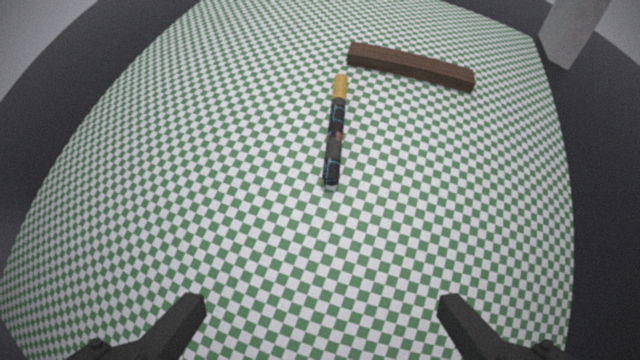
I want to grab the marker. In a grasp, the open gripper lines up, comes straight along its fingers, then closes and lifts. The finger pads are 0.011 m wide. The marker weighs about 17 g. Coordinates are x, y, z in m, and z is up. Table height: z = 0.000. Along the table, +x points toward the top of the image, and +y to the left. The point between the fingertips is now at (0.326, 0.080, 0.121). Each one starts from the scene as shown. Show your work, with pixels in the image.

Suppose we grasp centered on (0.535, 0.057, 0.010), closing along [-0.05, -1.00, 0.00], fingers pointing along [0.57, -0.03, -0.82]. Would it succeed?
Open fingertips: (297, 103) and (385, 107)
Their height above the table: 0.010 m
Way in: clear.
The fingers overlap it by 0.011 m from their tips.
Width at the pads: 0.016 m
Once gripped, the pads press on it about 10° from head-on.
Weight: about 17 g
Center of mass: (336, 122)
The pads can hold that.
Answer: Yes.

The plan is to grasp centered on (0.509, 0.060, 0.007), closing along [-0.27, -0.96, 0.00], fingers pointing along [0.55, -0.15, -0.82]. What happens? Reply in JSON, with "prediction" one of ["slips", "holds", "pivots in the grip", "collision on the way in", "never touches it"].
Open fingertips: (296, 116) and (385, 135)
Their height above the table: 0.007 m
Way in: clear.
The fingers overlap it by 0.015 m from their tips.
Width at the pads: 0.017 m
Once gripped, the pads press on it about 10° from head-on.
Weight: about 17 g
Center of mass: (336, 122)
The pads can hold that.
Answer: {"prediction": "holds"}

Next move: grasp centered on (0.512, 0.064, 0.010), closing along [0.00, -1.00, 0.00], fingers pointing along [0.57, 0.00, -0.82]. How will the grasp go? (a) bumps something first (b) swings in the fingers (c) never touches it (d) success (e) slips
Open fingertips: (289, 121) and (381, 122)
Their height above the table: 0.010 m
Way in: clear.
The fingers overlap it by 0.011 m from their tips.
Width at the pads: 0.015 m
Once gripped, the pads press on it about 10° from head-on.
Weight: about 17 g
Center of mass: (336, 122)
The pads can hold that.
Answer: d

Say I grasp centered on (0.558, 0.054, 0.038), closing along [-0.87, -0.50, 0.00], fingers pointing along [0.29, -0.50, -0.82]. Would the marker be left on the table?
Open fingertips: (322, 49) and (372, 100)
Their height above the table: 0.038 m
Way in: clear.
Between the pads: nothing. They close 0.023 m short of it.
Answer: Yes.

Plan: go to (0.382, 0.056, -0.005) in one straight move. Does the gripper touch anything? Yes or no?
Path of the gripper's tip: (321, 313) to (348, 249)
Height above the table: 0.121 m to -0.005 m
After 0.131 m, a finger hits the table at (411, 255).
Answer: Yes

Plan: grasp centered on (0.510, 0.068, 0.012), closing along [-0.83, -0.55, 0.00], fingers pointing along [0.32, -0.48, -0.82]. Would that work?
Open fingertips: (308, 94) and (361, 154)
Their height above the table: 0.012 m
Way in: clear.
The fingers overlap it by 0.008 m from their tips.
They meet a corner or a slope.
That's too steep for friction to hold.
Answer: No

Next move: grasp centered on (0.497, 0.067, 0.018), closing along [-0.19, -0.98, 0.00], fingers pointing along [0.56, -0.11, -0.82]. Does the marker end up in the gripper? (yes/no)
Open fingertips: (286, 121) and (382, 136)
Their height above the table: 0.018 m
Way in: clear.
The fingers overlap it by 0.002 m from their tips.
They meet a corner or a slope.
That's too steep for friction to hold.
Answer: no

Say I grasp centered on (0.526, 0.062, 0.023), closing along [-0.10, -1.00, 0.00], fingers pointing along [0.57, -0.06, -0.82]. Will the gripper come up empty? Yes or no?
Open fingertips: (292, 99) and (384, 106)
Their height above the table: 0.023 m
Way in: clear.
Between the pads: nothing. They close 0.005 m short of it.
Answer: Yes
